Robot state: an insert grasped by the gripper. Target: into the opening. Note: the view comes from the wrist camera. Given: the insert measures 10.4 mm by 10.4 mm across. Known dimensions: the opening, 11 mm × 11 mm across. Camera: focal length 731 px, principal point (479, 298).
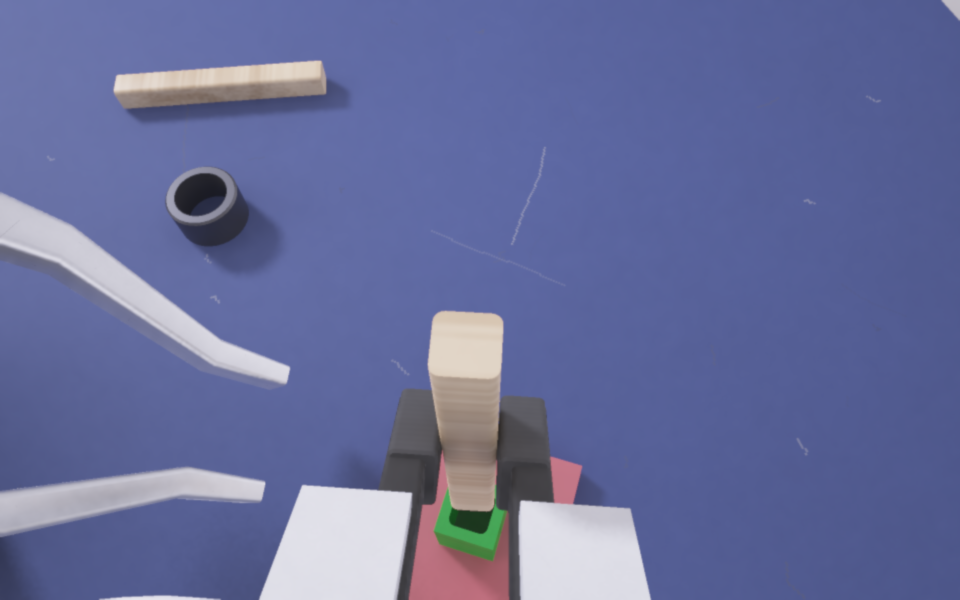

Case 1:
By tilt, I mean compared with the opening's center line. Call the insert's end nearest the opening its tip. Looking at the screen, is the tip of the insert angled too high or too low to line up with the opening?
Too low
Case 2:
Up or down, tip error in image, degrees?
Down 2.0°
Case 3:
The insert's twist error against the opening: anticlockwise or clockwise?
The twist error is anticlockwise.
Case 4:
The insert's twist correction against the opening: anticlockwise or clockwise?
The twist correction is clockwise.
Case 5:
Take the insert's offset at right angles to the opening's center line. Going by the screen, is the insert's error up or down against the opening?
The error is up on the screen.
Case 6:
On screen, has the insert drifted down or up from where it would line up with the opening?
Up
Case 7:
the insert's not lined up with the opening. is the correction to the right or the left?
to the left
